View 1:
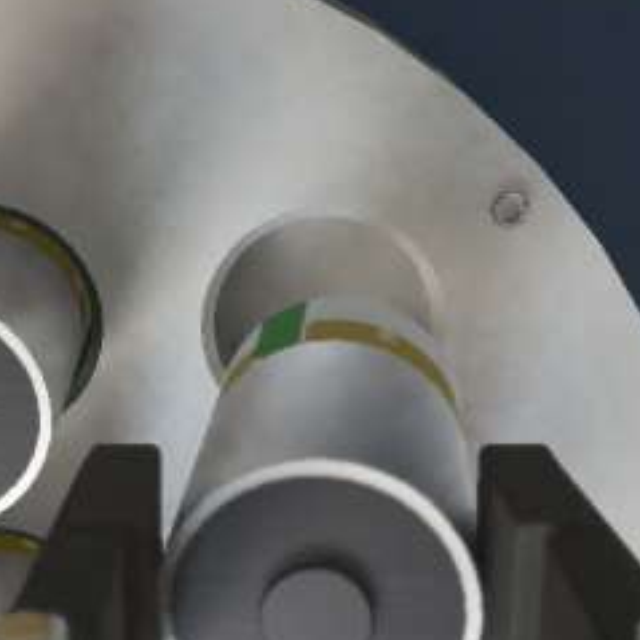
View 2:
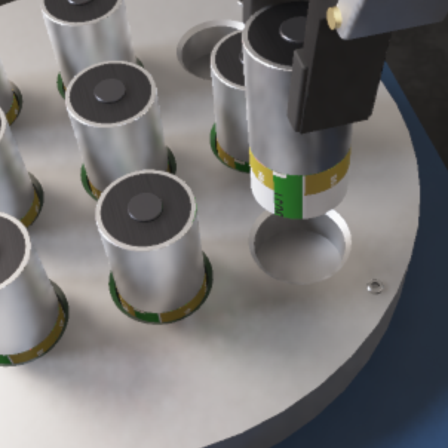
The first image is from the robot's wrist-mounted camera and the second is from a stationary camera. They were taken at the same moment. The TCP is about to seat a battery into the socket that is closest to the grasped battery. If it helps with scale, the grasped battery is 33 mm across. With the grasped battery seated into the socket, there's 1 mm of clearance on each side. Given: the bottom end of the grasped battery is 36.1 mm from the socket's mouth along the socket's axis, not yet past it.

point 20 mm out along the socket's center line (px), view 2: (301, 209)

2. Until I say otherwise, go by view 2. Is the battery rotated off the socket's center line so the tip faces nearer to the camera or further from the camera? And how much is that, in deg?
nearer, 5 degrees
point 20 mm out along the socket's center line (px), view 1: (330, 366)
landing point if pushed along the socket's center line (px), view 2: (296, 242)
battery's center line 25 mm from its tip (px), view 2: (299, 128)
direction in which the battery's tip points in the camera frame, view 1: [0.10, -0.35, 0.93]

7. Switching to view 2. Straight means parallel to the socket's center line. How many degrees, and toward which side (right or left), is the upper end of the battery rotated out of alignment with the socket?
2° to the left

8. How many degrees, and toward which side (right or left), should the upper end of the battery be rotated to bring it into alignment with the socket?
2° to the right
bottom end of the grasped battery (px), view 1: (339, 412)

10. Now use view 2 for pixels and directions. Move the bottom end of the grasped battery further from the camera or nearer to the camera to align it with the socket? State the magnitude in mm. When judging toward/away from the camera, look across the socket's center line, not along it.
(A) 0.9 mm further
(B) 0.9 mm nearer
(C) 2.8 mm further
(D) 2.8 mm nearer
A

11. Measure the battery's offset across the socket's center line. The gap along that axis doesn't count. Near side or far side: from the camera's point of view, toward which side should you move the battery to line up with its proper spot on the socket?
Far side

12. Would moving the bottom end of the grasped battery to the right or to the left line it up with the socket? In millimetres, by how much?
right, 1.2 mm

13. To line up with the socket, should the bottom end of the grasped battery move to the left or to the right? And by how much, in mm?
right, 1.2 mm
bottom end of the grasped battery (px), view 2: (299, 183)
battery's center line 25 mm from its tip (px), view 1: (332, 480)
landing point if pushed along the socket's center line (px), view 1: (325, 337)
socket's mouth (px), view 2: (299, 240)
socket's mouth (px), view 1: (323, 328)

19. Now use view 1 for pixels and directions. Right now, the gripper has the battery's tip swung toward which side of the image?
Right

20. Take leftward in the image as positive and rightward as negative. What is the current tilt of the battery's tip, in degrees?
-6°
